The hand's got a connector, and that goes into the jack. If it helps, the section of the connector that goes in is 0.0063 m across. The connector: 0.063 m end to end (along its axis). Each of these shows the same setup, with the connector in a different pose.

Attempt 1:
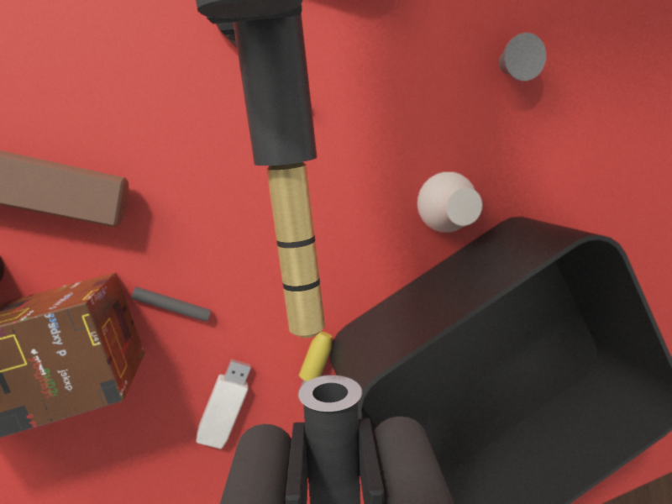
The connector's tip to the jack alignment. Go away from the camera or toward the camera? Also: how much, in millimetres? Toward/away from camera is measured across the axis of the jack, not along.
5 mm away
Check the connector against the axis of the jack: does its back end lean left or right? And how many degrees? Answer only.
4 degrees left
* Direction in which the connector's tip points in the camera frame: [0.10, 0.95, 0.29]

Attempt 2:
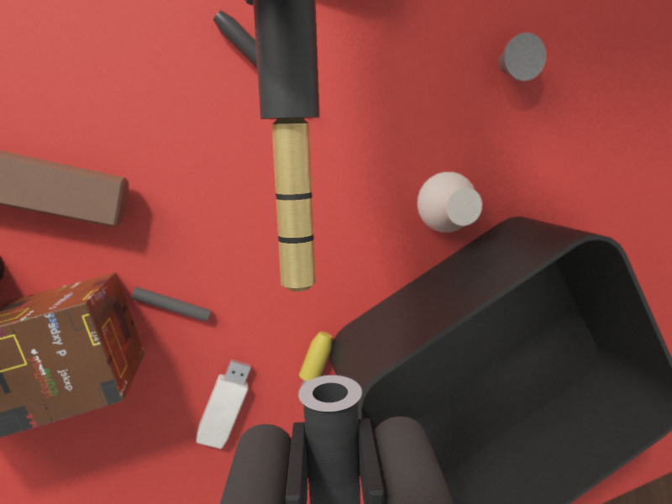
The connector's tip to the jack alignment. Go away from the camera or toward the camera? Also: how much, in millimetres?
1 mm toward
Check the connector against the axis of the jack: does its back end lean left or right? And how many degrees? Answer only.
1 degree right
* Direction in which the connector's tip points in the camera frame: [0.03, 0.97, 0.23]

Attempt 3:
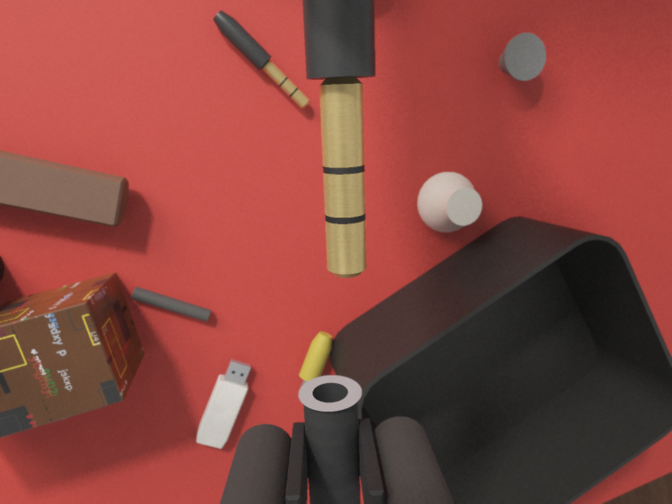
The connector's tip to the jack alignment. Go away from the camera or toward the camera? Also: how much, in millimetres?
9 mm away
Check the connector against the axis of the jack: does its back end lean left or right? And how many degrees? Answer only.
0 degrees
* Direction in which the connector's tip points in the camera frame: [0.04, 0.95, 0.30]

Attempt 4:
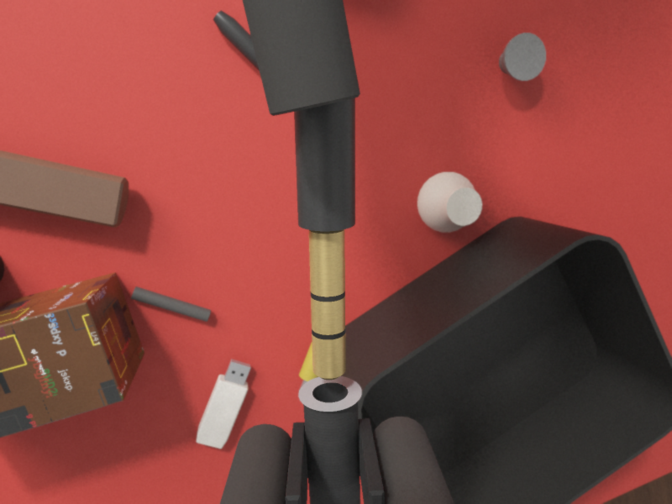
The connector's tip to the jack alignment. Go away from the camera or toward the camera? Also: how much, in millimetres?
0 mm
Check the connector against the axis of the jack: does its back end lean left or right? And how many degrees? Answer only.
1 degree right
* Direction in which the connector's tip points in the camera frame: [0.01, 0.95, 0.31]

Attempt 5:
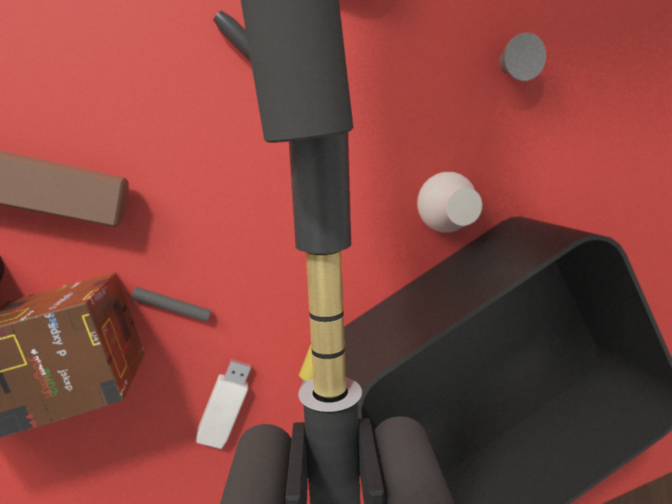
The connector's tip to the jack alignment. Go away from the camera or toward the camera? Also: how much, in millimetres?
0 mm
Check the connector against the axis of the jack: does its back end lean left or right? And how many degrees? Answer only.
0 degrees
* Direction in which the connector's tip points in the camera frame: [0.04, 0.95, 0.30]
